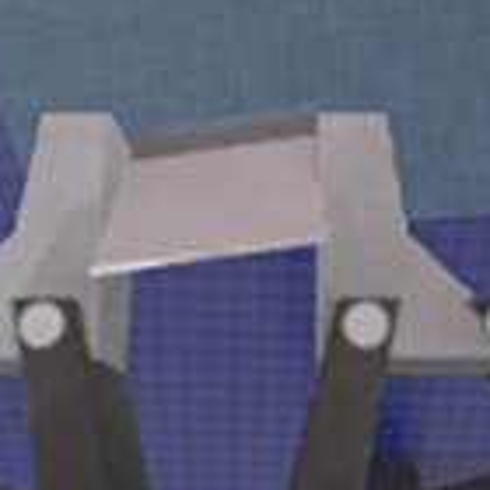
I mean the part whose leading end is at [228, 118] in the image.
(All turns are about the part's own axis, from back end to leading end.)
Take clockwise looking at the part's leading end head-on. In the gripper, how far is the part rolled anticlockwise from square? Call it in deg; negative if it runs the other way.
-9
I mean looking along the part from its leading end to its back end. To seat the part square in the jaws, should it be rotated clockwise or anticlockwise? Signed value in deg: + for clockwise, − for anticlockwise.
-9
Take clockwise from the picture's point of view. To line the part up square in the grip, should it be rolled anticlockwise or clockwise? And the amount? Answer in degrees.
clockwise, 9 deg
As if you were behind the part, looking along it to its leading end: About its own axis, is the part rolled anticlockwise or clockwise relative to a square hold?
anticlockwise
